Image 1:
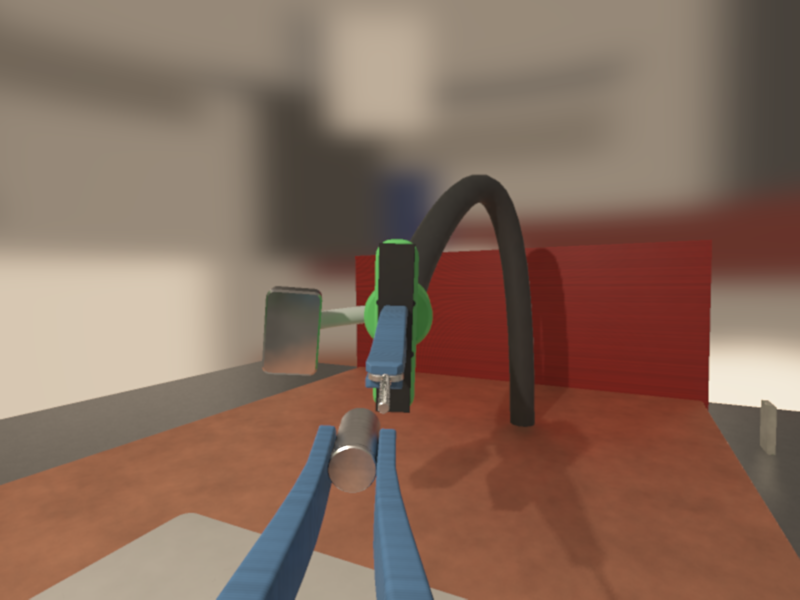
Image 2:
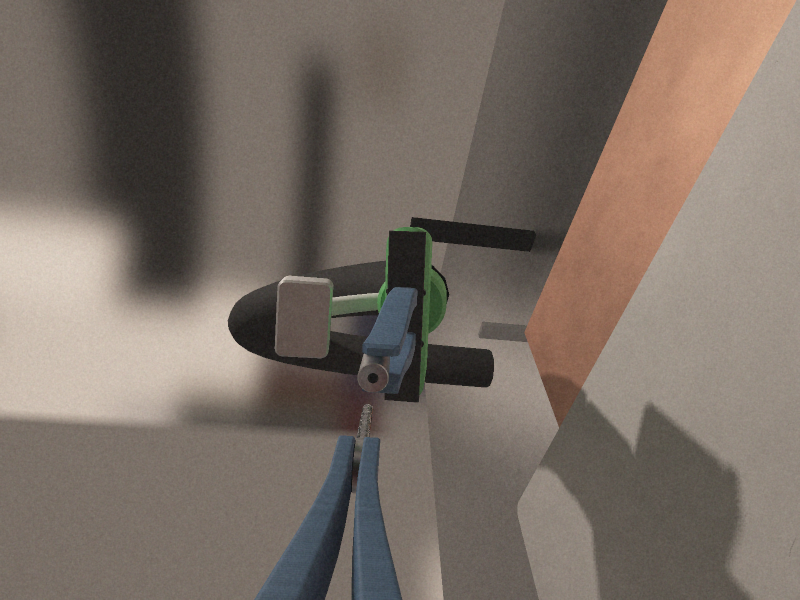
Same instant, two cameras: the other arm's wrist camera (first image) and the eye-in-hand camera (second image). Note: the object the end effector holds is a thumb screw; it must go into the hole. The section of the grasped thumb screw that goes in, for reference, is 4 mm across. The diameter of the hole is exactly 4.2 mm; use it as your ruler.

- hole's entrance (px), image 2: (372, 378)

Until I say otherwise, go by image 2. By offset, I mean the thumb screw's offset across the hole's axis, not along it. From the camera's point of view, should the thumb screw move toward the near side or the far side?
Toward the near side.

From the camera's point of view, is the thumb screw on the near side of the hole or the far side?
The far side.
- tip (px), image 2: (367, 408)
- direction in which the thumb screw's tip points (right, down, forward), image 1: [0.01, 0.13, -0.99]
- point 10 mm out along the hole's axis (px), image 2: (371, 387)
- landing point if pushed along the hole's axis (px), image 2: (370, 394)
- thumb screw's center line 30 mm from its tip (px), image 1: (385, 380)
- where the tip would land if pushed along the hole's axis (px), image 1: (382, 425)
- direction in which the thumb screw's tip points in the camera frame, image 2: [0.00, -0.17, 0.99]
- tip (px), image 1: (383, 408)
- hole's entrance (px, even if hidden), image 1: (360, 426)
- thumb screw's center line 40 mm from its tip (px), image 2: (356, 472)
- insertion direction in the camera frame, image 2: [0.00, -0.17, 0.99]
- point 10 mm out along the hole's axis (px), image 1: (362, 413)
